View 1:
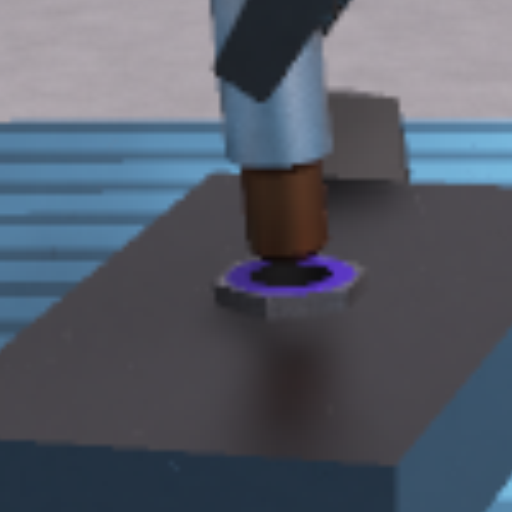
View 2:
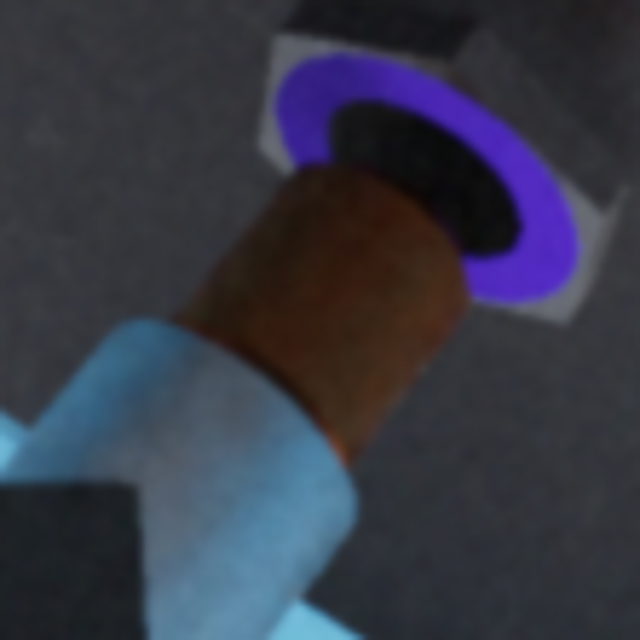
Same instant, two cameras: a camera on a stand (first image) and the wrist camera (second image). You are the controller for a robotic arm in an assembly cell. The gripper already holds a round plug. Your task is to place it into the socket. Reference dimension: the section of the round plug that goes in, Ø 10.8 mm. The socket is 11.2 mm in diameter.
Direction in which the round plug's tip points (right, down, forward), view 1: [0.09, 0.98, 0.17]
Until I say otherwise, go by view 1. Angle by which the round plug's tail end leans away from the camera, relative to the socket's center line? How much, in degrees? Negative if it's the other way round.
1
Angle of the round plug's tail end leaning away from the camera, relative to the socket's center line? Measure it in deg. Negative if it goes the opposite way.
1
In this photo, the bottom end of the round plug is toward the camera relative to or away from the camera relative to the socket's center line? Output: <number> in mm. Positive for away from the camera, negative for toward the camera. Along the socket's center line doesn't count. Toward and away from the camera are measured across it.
0.0
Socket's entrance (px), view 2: [423, 180]
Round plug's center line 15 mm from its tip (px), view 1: [278, 145]
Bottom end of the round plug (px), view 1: [289, 255]
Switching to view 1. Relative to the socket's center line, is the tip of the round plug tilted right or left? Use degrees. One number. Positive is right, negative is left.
4
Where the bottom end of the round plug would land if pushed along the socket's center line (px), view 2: [422, 180]
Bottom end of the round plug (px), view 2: [395, 219]
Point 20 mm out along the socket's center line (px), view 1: [285, 128]
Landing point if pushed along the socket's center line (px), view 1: [290, 275]
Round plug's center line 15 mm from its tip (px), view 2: [216, 447]
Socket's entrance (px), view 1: [290, 275]
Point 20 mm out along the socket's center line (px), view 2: [207, 495]
